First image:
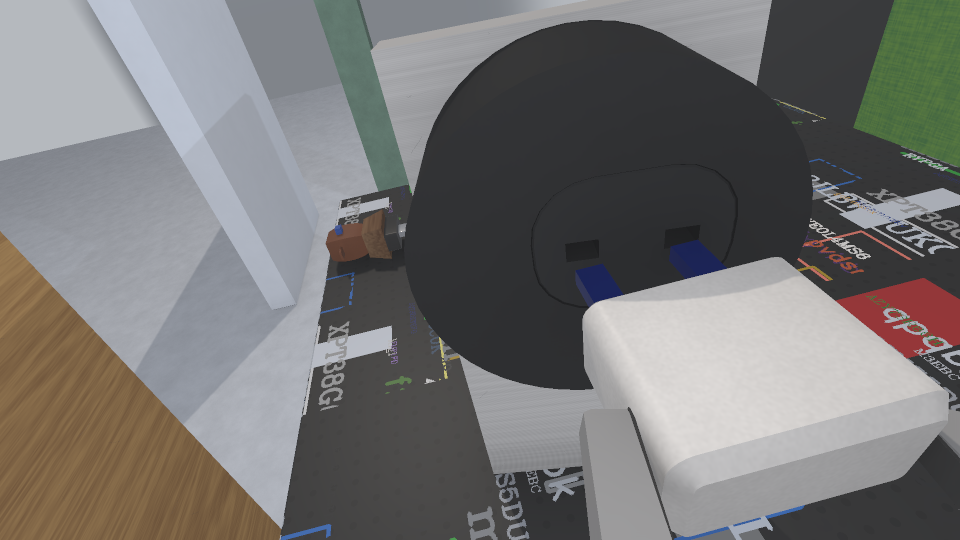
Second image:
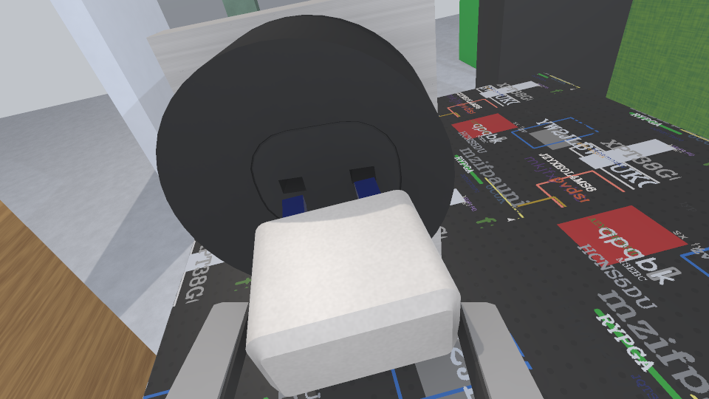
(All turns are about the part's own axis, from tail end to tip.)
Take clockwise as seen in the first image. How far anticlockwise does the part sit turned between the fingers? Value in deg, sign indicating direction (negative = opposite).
10
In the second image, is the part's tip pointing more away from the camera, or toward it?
away
